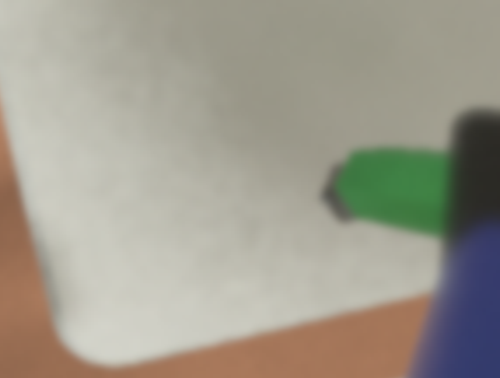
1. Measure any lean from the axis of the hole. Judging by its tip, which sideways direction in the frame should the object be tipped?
Right
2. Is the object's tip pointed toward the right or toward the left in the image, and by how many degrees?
Toward the left, 3°
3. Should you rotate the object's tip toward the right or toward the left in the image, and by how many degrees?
Toward the right, 3°
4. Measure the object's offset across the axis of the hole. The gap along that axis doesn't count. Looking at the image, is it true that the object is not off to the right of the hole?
Yes
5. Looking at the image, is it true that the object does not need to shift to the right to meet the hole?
No
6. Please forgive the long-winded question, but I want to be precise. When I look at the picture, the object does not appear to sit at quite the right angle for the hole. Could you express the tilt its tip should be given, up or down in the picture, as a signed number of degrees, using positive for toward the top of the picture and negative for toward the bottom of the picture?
+20°
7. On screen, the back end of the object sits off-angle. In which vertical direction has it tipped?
Up
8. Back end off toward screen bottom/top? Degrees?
Toward screen top, 20°
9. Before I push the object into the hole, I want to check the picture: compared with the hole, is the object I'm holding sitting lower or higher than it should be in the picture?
higher
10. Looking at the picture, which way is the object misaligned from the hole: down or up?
Up
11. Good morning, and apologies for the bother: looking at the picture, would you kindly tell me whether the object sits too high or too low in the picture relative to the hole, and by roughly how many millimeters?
Too high, by 5.3 mm
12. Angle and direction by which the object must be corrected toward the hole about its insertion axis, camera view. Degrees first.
8° counterclockwise
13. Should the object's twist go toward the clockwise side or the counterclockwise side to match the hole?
counterclockwise
